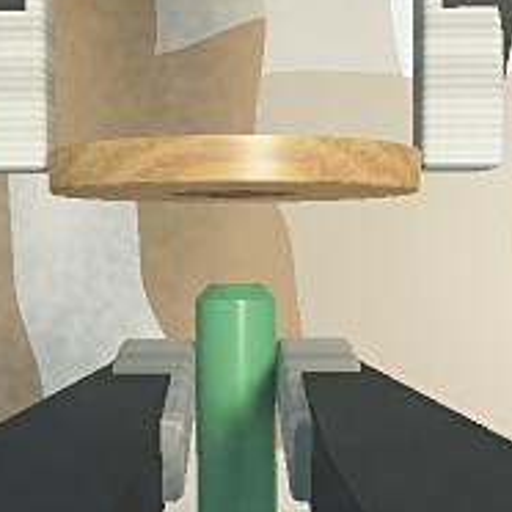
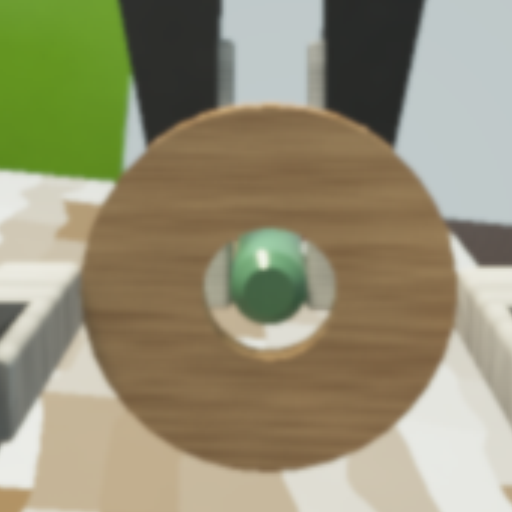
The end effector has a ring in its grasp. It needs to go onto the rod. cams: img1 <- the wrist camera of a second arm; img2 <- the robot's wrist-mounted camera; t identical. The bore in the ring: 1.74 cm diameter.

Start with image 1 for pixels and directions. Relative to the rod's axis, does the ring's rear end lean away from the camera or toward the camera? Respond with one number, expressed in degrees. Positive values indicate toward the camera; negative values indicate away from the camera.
0.0
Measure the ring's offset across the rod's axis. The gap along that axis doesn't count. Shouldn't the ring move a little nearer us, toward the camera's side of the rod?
No
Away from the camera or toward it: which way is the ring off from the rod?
toward
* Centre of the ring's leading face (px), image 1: [234, 194]
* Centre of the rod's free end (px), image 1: [235, 283]
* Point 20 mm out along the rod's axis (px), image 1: [235, 137]
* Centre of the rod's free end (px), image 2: [268, 291]
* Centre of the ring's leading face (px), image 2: [270, 285]
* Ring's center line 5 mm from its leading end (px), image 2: [270, 294]
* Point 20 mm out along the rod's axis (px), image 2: [268, 329]
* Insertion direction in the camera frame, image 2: [-0.02, -0.20, 0.98]
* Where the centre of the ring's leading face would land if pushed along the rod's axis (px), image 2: [270, 266]
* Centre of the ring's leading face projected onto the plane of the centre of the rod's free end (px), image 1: [234, 284]
